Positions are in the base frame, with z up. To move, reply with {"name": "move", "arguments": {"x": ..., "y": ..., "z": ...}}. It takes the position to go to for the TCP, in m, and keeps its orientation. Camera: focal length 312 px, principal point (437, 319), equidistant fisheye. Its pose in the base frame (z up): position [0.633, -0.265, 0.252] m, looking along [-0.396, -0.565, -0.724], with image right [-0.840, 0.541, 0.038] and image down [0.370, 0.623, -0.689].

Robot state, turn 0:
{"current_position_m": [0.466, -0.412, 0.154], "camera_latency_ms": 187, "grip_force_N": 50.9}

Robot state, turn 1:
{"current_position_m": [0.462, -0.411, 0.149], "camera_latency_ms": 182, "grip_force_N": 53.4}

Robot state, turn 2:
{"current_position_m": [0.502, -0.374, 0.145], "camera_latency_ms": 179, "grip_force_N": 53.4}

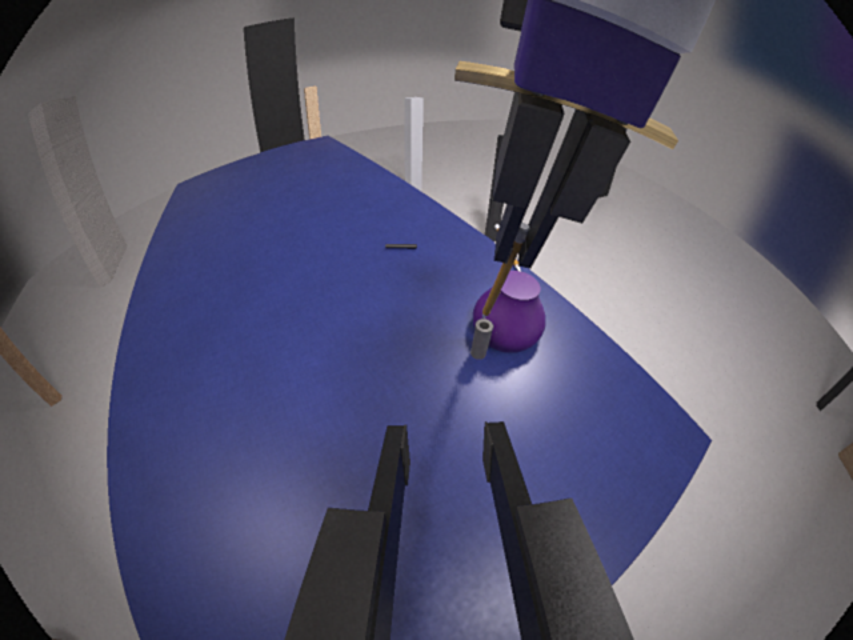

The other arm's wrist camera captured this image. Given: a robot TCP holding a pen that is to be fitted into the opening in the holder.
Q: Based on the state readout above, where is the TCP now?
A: [0.502, -0.374, 0.145]
